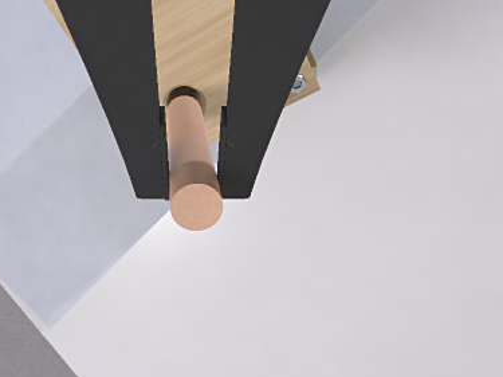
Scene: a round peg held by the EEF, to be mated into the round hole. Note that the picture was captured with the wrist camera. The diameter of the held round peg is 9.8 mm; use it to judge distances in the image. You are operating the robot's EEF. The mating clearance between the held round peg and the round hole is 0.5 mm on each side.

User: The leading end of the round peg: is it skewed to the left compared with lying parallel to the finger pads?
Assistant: yes

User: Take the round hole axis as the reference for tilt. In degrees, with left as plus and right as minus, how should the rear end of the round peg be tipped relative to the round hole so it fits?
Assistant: +3°

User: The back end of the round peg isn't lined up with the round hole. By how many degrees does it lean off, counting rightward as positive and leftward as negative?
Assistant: +3°

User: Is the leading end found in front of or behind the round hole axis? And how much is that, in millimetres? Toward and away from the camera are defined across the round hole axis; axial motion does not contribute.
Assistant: 0.8 mm in front

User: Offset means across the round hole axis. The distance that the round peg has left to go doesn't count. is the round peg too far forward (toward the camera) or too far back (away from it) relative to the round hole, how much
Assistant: too far forward, 0.8 mm

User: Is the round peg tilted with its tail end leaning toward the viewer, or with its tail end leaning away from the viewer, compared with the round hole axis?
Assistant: toward

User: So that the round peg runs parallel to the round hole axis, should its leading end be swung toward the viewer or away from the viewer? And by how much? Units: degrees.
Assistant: 8 deg toward
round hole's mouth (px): [184, 104]
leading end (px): [184, 113]
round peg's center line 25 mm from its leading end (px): [188, 143]
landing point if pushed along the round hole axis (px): [184, 102]
